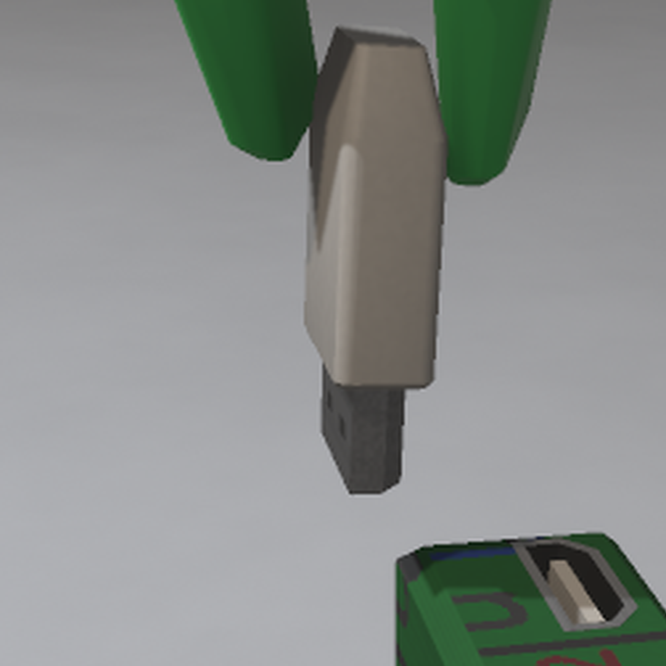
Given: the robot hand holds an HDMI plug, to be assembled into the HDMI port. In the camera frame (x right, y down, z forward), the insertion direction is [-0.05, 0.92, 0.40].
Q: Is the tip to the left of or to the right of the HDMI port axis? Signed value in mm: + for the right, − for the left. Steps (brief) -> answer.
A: Tip at x=361, y=463, HDMI port at x=576, y=581
Gap along the axis ≈ 7.5 mm
Pushed straight in, it lands at x=361, y=546
Its miss has a component of 216.5 px to the left
Scale that way ≈ 12.24 px/mm
Offset = 216.5 / 12.24 = 17.7 mm
Final answer: -17.7
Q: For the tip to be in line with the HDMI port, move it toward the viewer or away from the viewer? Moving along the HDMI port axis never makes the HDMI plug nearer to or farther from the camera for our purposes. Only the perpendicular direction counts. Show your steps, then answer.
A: Tip at x=361, y=463, HDMI port at x=576, y=581
Gap along the axis ≈ 7.5 mm
Pushed straight in, it lands at x=361, y=546
Its miss has a component of 28.5 px away from the viewer
Scale that way ≈ 5.32 px/mm
Offset = 28.5 / 5.32 = 5.4 mm
Final answer: toward
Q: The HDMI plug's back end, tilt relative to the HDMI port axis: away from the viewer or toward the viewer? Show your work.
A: If it were straight, the HDMI plug would be seen about 67° from end-on
It's seen about 69° from end-on
Its back end leans 69 - 67 = 2° away from the viewer, so its tip points toward the viewer
Final answer: away
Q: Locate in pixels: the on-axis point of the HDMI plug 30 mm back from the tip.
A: x=377, y=90
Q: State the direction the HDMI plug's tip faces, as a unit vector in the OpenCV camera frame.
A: [-0.08, 0.93, 0.37]
